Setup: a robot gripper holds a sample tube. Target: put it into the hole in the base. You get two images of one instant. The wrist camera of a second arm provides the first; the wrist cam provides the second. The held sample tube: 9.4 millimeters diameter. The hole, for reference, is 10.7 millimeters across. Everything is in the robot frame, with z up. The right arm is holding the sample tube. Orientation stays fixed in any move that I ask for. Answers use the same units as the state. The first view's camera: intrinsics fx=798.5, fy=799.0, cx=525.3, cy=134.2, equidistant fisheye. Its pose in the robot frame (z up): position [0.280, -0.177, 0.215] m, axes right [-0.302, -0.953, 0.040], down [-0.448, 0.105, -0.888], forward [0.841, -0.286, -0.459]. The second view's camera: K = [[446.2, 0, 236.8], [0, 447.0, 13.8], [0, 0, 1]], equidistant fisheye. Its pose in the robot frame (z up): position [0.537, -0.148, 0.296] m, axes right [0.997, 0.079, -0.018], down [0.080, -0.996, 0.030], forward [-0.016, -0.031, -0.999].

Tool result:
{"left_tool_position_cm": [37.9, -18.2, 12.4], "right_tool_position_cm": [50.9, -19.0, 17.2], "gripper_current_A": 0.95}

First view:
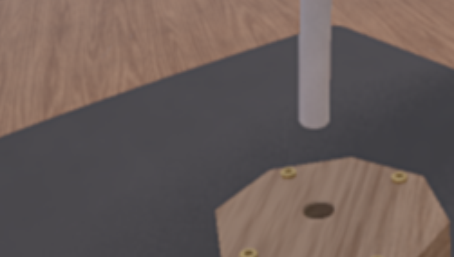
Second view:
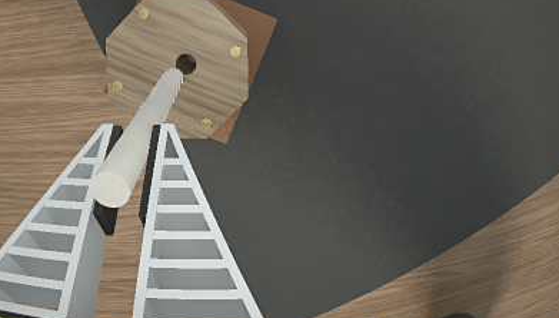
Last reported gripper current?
0.95 A

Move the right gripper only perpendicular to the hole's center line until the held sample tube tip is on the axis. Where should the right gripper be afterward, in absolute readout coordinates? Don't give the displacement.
[51.0, -18.9, 17.2]
